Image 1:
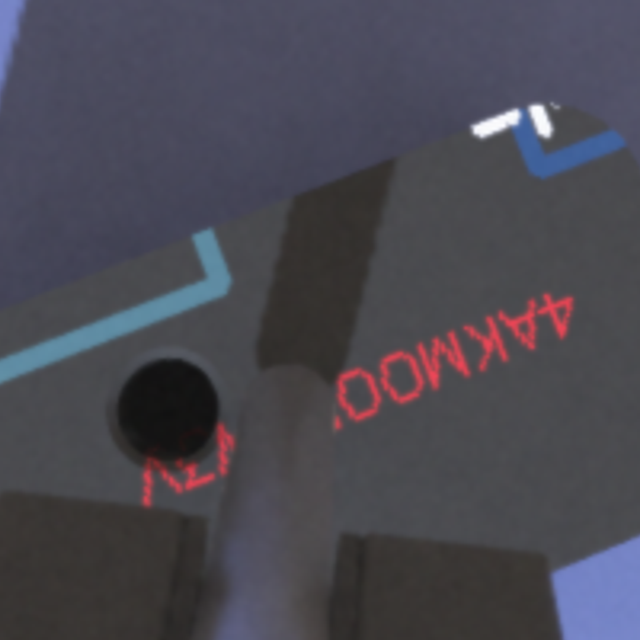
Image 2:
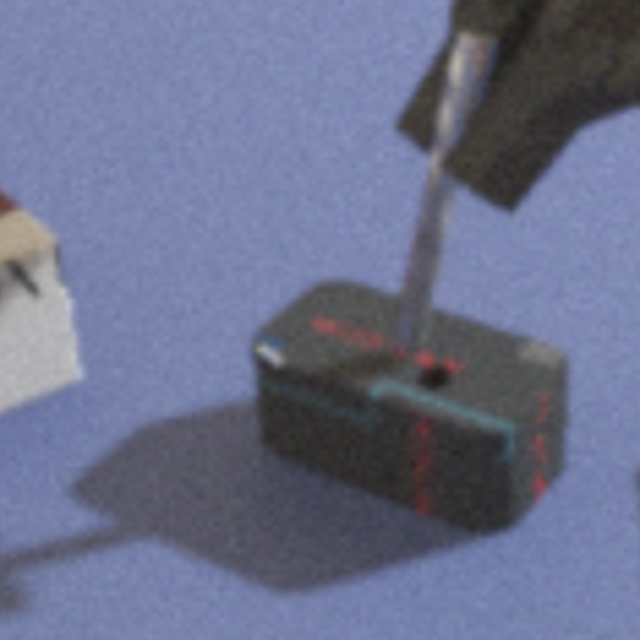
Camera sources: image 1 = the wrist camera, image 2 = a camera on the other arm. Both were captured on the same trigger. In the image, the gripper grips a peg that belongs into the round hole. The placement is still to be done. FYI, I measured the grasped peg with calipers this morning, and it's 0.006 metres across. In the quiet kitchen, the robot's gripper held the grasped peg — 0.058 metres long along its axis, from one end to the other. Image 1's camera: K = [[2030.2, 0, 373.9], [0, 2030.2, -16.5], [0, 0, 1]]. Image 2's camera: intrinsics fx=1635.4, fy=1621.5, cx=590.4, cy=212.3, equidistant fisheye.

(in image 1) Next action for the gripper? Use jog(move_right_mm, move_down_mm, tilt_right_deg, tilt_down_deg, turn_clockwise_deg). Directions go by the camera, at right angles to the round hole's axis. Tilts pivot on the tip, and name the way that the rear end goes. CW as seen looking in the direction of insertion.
jog(-7.7, 0.0, 3, -13, 0)
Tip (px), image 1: (288, 409)
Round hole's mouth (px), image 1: (167, 409)
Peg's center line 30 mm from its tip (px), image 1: (269, 564)
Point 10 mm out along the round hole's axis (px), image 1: (162, 412)
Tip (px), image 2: (405, 344)
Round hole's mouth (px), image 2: (432, 376)
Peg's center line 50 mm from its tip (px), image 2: (467, 80)
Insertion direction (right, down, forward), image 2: [-0.04, 0.87, 0.50]
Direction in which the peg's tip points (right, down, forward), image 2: [-0.24, 0.89, 0.39]
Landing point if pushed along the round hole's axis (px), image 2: (406, 356)
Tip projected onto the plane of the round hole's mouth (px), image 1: (287, 408)
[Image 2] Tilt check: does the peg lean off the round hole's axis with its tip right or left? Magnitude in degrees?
Left, 13°
